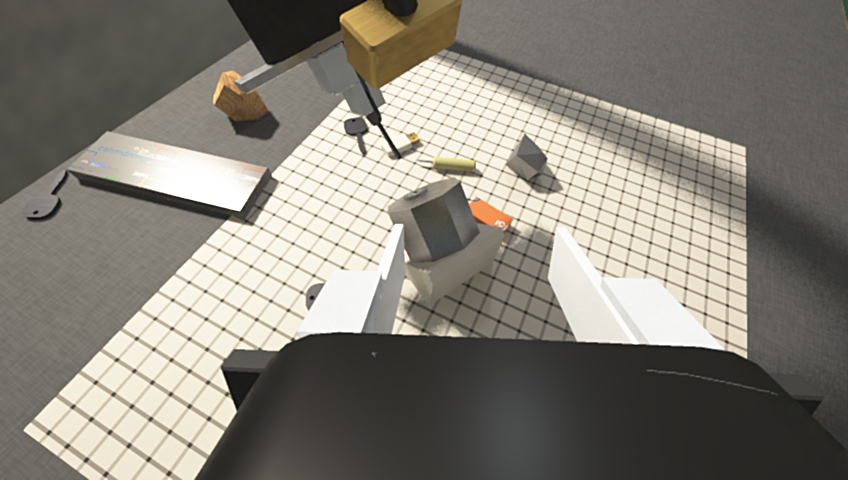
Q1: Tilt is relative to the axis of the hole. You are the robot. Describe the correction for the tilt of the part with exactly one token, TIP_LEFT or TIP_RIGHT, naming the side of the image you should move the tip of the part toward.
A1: TIP_LEFT

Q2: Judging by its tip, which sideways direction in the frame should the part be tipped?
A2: Left
